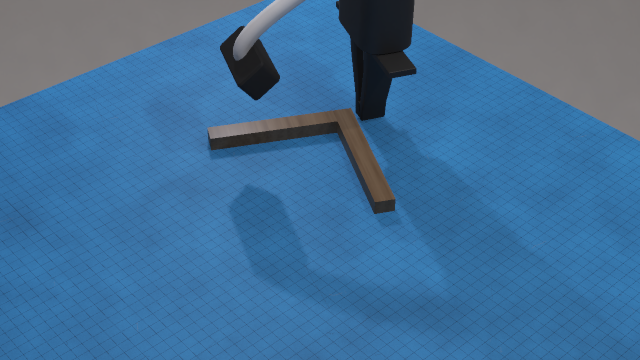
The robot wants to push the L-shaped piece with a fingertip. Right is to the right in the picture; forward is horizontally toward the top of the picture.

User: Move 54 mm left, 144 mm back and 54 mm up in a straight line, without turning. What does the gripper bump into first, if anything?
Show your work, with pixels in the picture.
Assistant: Path of the gripper's tip: (370, 114) to (309, 164)
Height above the table: 4 mm to 58 mm
After 12 mm, a finger hits the L-shaped piece at (352, 111).
Answer: The L-shaped piece
